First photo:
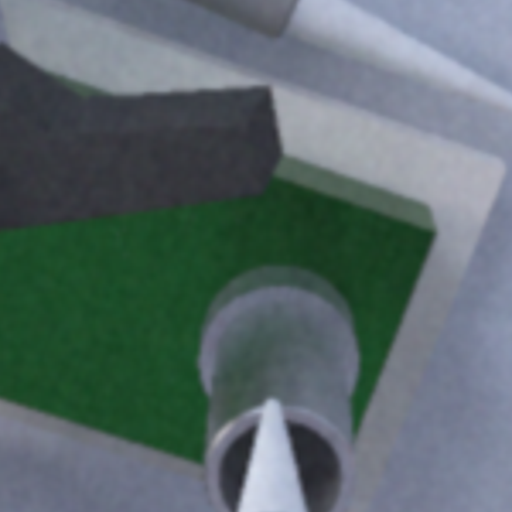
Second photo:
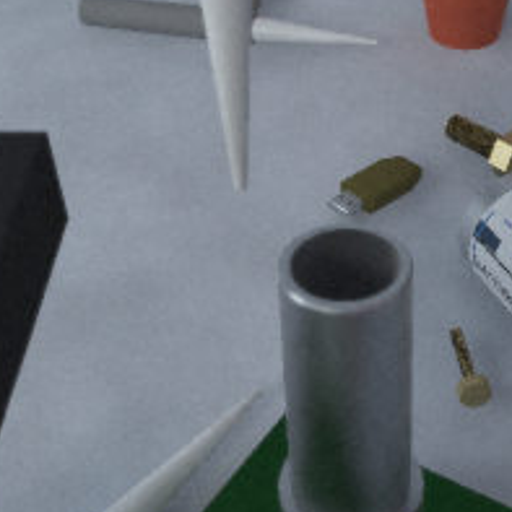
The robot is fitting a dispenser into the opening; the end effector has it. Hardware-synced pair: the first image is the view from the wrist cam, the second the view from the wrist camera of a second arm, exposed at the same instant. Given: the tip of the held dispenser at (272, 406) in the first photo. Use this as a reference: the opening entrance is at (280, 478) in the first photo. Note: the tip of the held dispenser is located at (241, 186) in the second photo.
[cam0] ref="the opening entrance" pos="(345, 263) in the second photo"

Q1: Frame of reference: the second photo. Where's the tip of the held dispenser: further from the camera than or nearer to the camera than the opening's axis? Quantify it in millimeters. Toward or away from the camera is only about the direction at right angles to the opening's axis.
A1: 3.0 mm further

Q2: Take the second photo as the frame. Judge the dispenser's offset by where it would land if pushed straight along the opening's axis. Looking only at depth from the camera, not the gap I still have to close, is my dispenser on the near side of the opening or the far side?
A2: It's on the far side.

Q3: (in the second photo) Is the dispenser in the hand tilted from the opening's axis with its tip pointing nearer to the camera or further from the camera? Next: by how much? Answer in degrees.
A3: 0 deg
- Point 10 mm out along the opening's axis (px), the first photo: (280, 509)
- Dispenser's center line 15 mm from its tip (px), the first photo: (272, 453)
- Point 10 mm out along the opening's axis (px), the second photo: (343, 206)
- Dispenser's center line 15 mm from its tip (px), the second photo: (233, 92)
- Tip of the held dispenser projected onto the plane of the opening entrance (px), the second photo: (246, 256)
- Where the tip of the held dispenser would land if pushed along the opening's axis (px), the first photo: (272, 372)

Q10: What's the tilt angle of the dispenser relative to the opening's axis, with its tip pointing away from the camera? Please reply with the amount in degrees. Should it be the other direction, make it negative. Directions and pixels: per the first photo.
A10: 0
